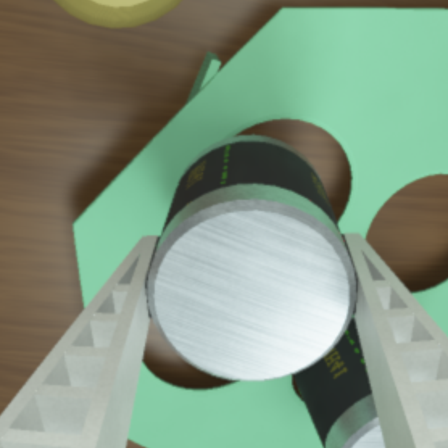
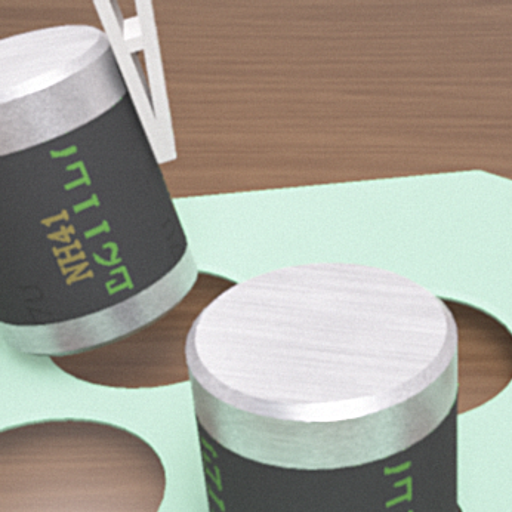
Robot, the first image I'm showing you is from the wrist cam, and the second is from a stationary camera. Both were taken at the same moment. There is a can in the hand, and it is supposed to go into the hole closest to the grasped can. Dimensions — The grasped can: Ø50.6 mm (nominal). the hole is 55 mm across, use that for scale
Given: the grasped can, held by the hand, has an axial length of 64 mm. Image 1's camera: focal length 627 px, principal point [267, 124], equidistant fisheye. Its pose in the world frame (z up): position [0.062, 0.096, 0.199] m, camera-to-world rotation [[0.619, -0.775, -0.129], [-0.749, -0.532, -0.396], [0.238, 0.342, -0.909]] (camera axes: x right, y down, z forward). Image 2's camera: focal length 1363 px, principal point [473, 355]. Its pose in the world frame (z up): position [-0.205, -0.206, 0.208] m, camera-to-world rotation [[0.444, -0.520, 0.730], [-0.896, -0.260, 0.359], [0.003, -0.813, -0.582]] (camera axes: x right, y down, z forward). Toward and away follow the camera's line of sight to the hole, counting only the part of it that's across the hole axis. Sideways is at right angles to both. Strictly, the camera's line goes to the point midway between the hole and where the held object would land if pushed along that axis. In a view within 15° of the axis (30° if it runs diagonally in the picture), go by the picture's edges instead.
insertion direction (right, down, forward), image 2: [0.00, 0.81, 0.58]
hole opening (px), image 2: [153, 321]
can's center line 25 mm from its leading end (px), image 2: [65, 217]
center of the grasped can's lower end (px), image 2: [103, 305]
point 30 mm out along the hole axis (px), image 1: [304, 237]
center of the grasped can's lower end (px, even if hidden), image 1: [250, 207]
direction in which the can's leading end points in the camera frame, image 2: [0.23, 0.84, 0.50]
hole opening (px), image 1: [279, 194]

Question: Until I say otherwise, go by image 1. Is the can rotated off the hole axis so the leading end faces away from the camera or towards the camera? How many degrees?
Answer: 12° away

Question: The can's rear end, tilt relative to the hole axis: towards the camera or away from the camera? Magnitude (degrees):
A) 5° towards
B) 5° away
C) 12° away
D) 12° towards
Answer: D
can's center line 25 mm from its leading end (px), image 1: [250, 236]
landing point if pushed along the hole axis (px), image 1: [246, 198]

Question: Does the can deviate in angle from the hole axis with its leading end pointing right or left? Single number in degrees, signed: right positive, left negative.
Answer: 8
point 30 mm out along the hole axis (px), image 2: [137, 219]
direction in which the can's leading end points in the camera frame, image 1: [-0.03, -0.22, 0.97]
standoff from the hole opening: 0.0067 m
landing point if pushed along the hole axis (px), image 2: [107, 327]

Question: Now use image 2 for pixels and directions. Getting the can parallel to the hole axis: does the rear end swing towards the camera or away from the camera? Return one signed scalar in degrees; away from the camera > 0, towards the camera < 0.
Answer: -9

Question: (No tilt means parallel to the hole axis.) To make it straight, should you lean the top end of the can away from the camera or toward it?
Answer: toward

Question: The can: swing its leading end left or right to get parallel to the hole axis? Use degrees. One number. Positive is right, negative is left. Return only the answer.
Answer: -11

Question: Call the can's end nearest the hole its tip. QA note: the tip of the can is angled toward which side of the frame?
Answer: Right
